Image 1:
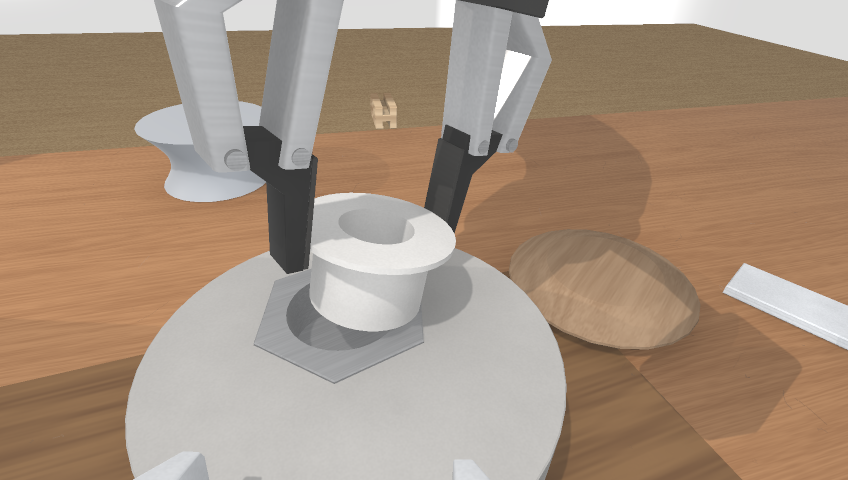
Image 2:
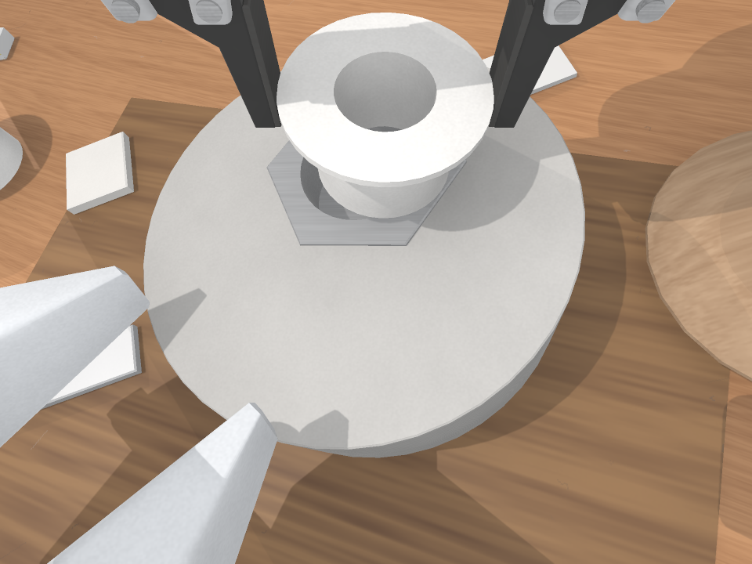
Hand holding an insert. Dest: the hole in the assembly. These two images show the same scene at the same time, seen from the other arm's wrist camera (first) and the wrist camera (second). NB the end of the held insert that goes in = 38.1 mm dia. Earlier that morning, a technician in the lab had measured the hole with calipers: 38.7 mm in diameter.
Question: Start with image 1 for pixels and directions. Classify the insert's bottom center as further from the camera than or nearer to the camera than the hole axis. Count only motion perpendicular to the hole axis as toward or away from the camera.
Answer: Further
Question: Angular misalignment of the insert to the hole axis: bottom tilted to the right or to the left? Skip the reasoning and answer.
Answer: Left
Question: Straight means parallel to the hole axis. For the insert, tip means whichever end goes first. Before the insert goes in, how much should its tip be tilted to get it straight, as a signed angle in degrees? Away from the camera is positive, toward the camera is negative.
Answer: +5°
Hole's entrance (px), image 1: (344, 308)
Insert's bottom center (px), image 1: (365, 295)
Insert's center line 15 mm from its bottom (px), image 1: (371, 258)
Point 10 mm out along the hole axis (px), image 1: (342, 285)
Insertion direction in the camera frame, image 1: [-0.03, 0.82, 0.56]
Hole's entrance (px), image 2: (361, 163)
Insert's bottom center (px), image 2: (383, 160)
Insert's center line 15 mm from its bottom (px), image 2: (384, 125)
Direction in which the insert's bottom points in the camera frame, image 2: [0.00, 0.38, 0.92]
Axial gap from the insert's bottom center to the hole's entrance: 0.39 cm
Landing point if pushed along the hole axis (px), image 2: (385, 168)
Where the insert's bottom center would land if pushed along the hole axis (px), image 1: (366, 303)
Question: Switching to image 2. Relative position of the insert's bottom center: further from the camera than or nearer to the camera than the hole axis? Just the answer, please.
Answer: Nearer
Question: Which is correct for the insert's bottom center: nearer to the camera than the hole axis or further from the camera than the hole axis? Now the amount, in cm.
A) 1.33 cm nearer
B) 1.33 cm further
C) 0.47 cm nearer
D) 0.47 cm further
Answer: C
